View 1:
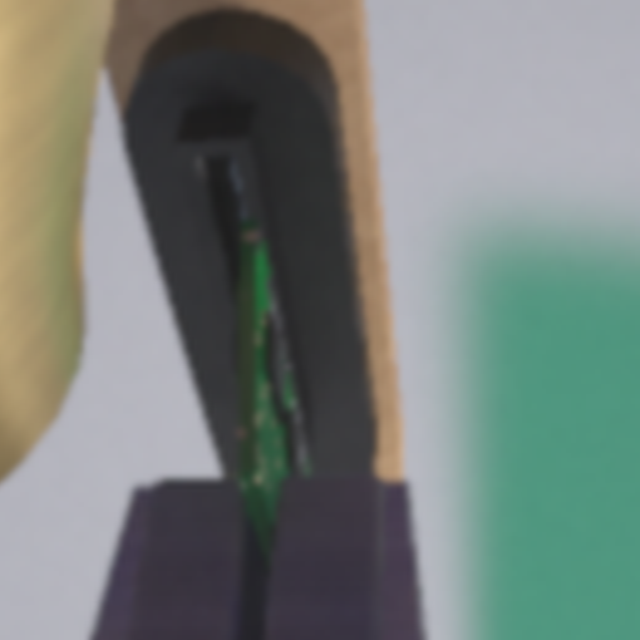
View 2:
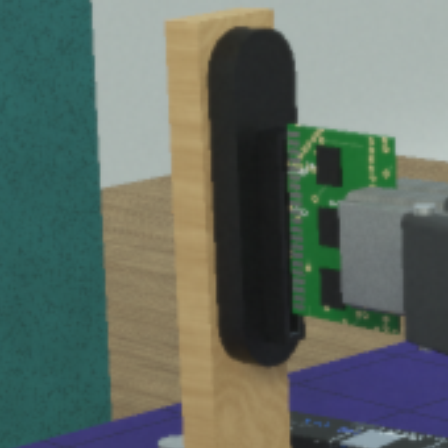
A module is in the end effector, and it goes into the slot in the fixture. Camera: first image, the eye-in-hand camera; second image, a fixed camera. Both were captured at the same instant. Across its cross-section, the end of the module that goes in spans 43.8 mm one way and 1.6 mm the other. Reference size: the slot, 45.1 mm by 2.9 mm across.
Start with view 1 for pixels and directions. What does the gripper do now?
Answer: Tilt the module's back end 5.5° left, pivoting on its leading end. Shift the module 3.9 mm left and 4.3 mm closer to the camera. Then slide it straight in.
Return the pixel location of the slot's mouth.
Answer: (250, 318)
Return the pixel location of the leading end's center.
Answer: (280, 365)
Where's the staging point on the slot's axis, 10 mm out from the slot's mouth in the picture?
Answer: (241, 386)
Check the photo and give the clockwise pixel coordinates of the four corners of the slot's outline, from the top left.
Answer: (200, 160), (229, 158), (291, 441), (268, 442)
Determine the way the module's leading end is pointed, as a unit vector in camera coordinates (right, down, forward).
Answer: [-0.12, -0.84, 0.53]
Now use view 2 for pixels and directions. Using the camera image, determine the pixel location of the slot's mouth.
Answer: (291, 237)
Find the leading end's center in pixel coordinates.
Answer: (291, 218)
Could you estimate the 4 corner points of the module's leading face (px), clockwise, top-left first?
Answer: (286, 125), (291, 125), (297, 310), (292, 311)
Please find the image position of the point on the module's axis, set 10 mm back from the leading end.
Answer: (323, 224)
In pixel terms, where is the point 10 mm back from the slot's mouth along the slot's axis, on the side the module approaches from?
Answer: (326, 241)
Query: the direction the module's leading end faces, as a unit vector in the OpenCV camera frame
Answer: [-0.61, -0.09, 0.79]
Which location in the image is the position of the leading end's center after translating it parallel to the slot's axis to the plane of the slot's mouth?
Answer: (283, 217)
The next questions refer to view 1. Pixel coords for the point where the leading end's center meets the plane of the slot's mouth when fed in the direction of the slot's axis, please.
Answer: (282, 347)
